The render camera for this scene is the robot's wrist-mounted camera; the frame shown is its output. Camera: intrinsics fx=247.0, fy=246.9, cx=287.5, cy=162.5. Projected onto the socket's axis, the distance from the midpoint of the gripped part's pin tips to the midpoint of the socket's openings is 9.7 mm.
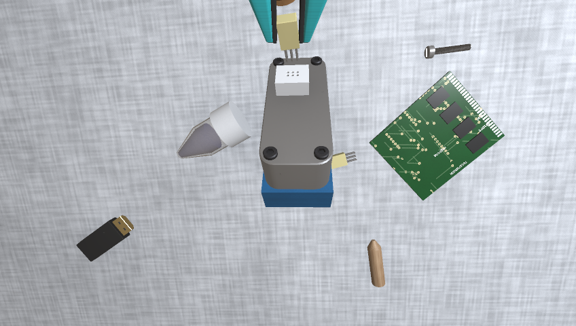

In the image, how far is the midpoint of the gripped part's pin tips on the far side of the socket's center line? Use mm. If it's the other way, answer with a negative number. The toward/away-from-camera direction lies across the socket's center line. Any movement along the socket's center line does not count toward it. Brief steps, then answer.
Leading end at (292, 58), socket at (292, 73)
Gap along the axis ≈ 9.7 mm
Pushed straight in, it lands at (293, 75)
Its miss has a component of 2.3 px towards the camera
Scale that way ≈ 1.19 px/mm
Offset = 2.3 / 1.19 = 1.9 mm
So: -1.9

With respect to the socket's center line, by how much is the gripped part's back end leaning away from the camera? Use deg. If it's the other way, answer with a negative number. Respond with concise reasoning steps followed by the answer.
If it were straight, the gripped part would be seen about 57° from end-on
It's seen about 53° from end-on
Its back end leans 57 - 53 = 4° towards the camera, so its leading end points away from the camera
So: -4

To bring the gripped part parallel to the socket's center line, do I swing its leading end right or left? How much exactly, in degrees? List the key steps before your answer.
Leading end at (292, 58)
20 mm back along its center line: (286, 18)
If it were straight, that would be at (290, 15)
The difference has a component of 4.3 px left
At about 2.38 px/mm, that's 4.3 / 2.38 = 1.8 mm
Its back end leans asin(1.8 / 20) = 5° that way, so its leading end points right
So: 5° left
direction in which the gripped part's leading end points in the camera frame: [0.14, 0.49, 0.86]
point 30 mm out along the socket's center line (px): (289, 12)
